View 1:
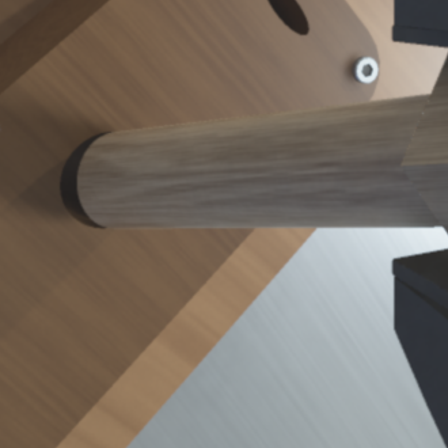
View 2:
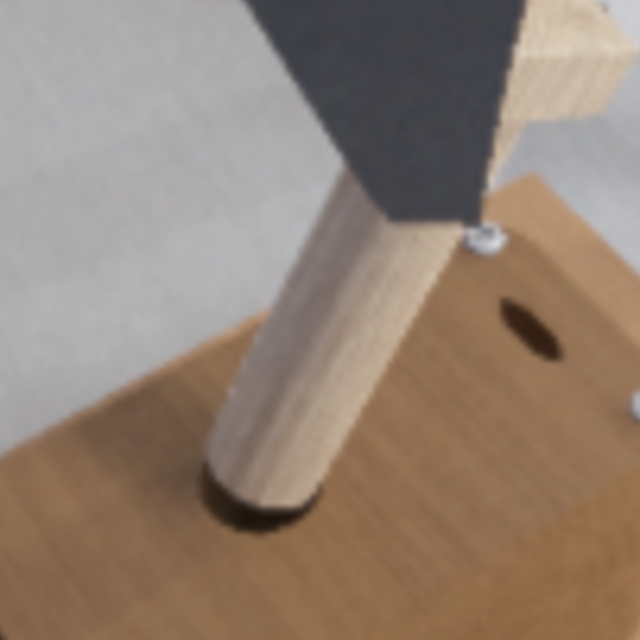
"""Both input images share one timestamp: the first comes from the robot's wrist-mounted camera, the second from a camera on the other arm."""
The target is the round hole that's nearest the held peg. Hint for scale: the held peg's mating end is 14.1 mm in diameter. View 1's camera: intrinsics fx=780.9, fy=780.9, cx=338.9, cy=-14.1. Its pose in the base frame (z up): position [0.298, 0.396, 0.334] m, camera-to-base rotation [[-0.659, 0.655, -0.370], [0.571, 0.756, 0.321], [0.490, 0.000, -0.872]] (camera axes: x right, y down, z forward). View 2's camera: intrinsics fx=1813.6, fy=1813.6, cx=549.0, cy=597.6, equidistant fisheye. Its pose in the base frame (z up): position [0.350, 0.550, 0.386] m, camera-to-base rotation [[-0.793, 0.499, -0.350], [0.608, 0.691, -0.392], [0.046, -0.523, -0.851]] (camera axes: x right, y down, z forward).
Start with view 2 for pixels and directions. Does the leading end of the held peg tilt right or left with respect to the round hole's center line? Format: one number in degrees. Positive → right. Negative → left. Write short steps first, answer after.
Leading end at (263, 461)
30 mm back along its center line: (360, 277)
If it were straight, that would be at (239, 291)
The difference has a component of 122.9 px right
At about 9.57 px/mm, that's 122.9 / 9.57 = 12.8 mm
Its back end leans asin(12.8 / 30) = 25° that way, so its leading end points left
Answer: -25
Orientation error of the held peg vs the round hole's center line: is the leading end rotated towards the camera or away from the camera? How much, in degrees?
5 deg towards
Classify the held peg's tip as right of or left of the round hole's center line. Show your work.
Leading end at (263, 461), round hole at (260, 481)
Gap along the axis ≈ 3.2 mm
Pushed straight in, it lands at (265, 477)
Its miss has a component of 5.2 px right
Scale that way ≈ 8.47 px/mm
Offset = 5.2 / 8.47 = 0.6 mm
Answer: right
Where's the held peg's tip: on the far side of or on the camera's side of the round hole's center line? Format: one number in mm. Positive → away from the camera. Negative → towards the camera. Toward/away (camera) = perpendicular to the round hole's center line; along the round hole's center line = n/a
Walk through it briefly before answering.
View 2: leading end at (263, 461), round hole at (260, 481)
View 1: leading end at (118, 179), round hole at (110, 179)
Let g be the gap along the axis, d the offset away from view 2's camera, and s the offset to the right in view 2
s ≈ 0.6 mm
In view 2 it looks 2.3 mm out along the axis: 0.58 g + 0.81 d = 2.3
In view 1 it looks 0.8 mm out along the axis: 0.32 g - 0.84 d + 0.45 s = 0.8
Solving: g = 3.2 mm, d = 0.6 mm
Answer: +0.6
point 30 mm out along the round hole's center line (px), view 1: (168, 233)
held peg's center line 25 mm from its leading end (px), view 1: (235, 172)
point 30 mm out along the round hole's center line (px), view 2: (236, 316)
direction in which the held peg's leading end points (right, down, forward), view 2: [-0.44, 0.60, 0.67]
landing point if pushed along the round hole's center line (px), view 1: (113, 174)
